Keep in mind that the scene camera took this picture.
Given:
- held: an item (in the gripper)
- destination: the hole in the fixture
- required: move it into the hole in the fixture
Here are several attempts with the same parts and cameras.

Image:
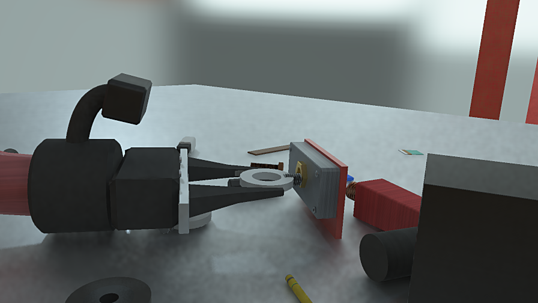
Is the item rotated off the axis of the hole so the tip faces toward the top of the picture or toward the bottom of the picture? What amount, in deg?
0 deg
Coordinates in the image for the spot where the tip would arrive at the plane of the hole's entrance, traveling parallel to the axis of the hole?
(301, 179)
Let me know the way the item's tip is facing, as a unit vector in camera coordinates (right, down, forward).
[0.98, -0.01, 0.20]

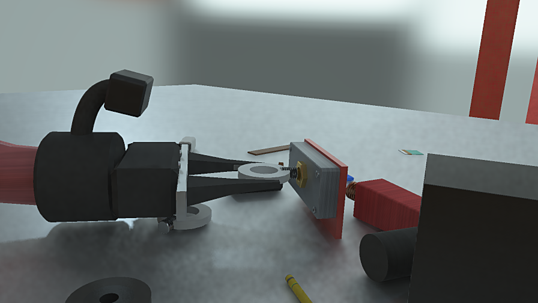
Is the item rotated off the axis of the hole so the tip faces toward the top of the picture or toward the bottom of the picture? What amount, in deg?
up, 1 deg
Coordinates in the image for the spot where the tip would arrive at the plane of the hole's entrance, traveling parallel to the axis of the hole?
(297, 172)
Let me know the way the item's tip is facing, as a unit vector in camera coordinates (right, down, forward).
[0.97, -0.01, 0.23]

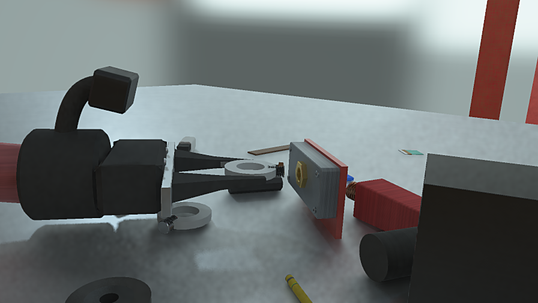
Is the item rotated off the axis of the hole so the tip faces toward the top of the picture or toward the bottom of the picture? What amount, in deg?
down, 3 deg
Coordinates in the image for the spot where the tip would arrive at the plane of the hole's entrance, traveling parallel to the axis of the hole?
(298, 171)
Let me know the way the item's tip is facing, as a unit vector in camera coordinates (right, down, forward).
[1.00, 0.04, 0.00]

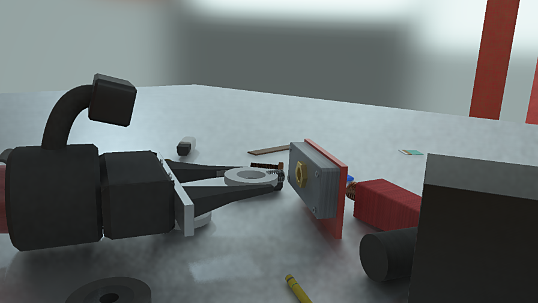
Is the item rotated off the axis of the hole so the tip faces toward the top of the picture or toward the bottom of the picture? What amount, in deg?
up, 3 deg
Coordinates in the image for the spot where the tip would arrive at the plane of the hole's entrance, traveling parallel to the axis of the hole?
(298, 175)
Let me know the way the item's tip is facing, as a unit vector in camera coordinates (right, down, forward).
[0.92, -0.05, 0.39]

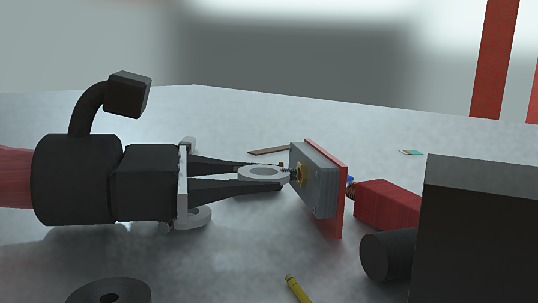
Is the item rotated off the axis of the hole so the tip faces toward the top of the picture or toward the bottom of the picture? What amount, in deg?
0 deg
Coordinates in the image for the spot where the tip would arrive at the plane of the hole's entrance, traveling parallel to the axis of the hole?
(298, 174)
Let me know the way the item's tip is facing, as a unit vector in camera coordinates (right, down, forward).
[0.98, -0.01, 0.21]

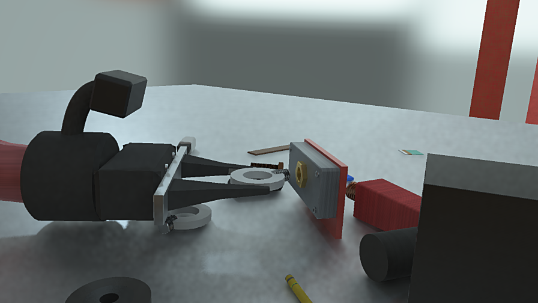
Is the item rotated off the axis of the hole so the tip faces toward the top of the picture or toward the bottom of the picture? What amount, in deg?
up, 6 deg
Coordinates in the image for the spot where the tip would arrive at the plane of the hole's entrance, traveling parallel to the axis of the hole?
(298, 174)
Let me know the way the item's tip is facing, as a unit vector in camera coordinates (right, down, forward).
[0.87, -0.09, 0.48]

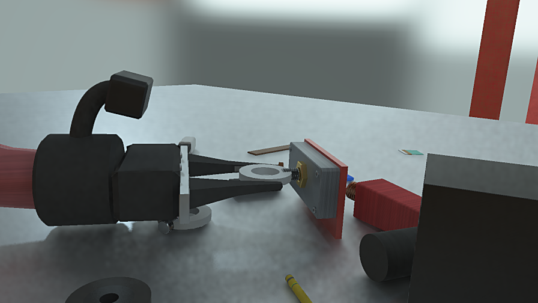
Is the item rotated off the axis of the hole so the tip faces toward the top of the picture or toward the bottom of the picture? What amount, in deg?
0 deg
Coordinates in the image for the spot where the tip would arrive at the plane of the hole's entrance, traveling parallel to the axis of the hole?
(298, 174)
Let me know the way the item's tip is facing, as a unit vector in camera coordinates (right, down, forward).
[0.98, -0.01, 0.21]

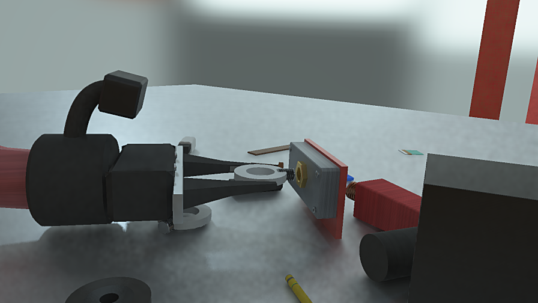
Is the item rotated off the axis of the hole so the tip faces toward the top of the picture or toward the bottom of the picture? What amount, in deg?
0 deg
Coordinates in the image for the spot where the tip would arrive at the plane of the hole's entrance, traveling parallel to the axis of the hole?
(298, 174)
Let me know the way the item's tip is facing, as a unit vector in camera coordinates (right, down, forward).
[0.98, -0.01, 0.20]
